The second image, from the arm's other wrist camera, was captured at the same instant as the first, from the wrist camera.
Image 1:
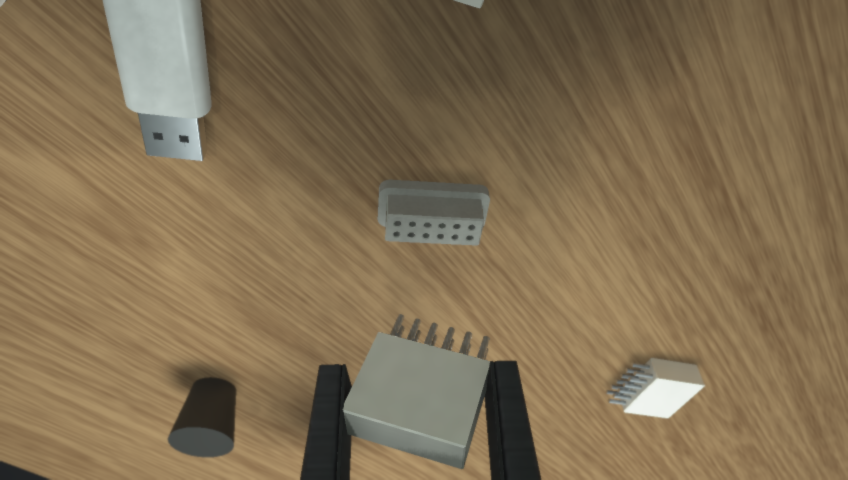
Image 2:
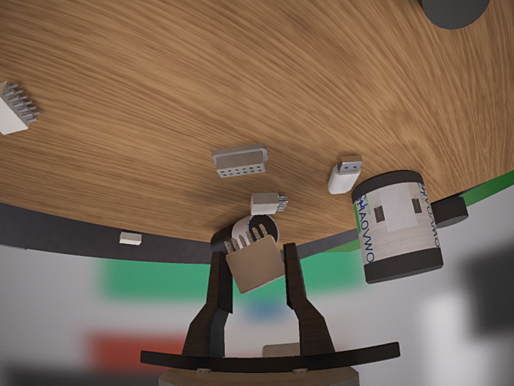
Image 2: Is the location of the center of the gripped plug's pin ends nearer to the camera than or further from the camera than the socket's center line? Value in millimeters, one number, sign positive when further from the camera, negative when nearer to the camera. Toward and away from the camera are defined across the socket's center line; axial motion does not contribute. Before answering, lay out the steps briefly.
Image 2: leading end at (244, 234), socket at (241, 171)
Image 1: leading end at (443, 332), socket at (434, 231)
Let g be the gap along the axis, d the offset away from image 2's camera, and s the offset to the right in image 2
s ≈ -0.2 mm
In image 2 it looks 28.0 mm out along the axis: 0.89 g + 0.46 d = 28.0
In image 1 it looks 20.2 mm out along the axis: 0.7 g - 0.68 d - 0.23 s = 20.2
Solving: g = 30.5 mm, d = 1.8 mm
=> 1.8
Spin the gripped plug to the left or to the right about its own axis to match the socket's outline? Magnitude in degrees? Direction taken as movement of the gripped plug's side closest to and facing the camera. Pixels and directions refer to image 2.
6° right
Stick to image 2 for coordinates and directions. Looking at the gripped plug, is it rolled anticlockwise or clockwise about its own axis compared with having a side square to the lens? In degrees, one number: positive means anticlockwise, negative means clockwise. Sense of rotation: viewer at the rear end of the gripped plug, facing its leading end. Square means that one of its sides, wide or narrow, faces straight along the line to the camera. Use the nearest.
10
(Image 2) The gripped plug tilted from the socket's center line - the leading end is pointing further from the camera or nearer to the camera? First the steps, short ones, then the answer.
If it were straight, the gripped plug would be seen about 76° from end-on
It's seen about 73° from end-on
Its rear end leans 76 - 73 = 3° nearer to the camera, so its leading end points further from the camera
=> Further
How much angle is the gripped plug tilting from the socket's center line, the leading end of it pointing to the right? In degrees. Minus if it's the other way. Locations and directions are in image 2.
-19
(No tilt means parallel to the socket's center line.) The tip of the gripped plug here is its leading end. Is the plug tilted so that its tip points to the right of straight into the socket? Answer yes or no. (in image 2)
no
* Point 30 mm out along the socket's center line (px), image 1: (439, 334)
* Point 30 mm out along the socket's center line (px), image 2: (244, 231)
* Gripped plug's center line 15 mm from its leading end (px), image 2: (257, 264)
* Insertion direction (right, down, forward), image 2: [-0.07, -0.92, 0.39]
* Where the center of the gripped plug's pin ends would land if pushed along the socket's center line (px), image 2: (240, 173)
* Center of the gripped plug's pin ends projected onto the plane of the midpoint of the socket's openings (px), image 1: (437, 226)
